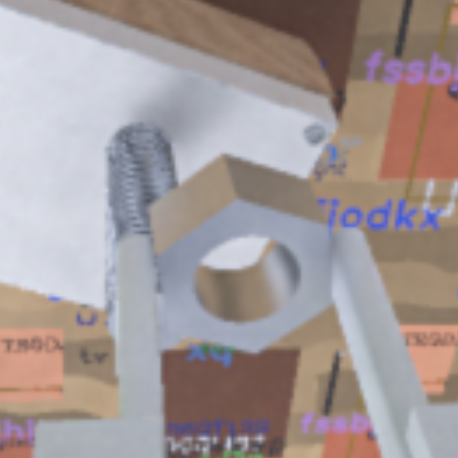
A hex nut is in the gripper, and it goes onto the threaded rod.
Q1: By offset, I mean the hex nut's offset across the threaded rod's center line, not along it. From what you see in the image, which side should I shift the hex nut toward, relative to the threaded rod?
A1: The left
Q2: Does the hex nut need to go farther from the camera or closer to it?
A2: Farther from the camera, by 25 mm.
